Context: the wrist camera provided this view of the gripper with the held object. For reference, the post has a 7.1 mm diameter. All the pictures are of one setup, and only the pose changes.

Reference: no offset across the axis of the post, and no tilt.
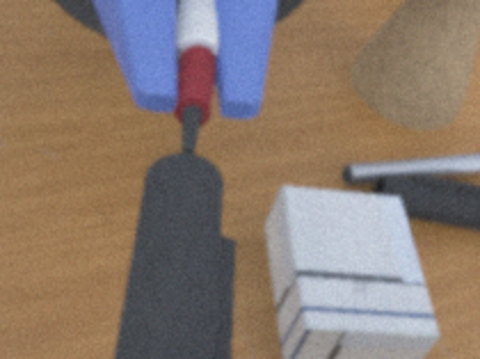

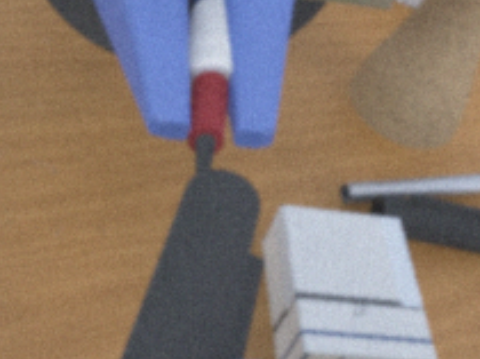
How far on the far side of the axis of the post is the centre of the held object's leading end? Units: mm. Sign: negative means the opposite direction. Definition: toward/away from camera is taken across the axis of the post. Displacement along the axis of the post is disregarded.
0.0
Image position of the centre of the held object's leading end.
(222, 200)
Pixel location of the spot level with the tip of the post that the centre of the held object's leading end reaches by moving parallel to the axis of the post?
(223, 186)

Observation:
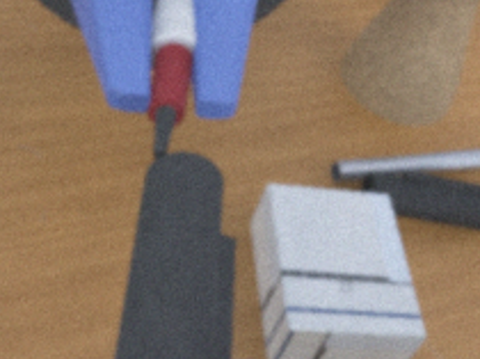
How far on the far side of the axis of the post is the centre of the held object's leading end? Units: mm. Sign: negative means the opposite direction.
1.4
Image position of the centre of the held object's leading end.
(184, 180)
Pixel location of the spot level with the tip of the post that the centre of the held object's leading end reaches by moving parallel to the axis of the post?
(186, 165)
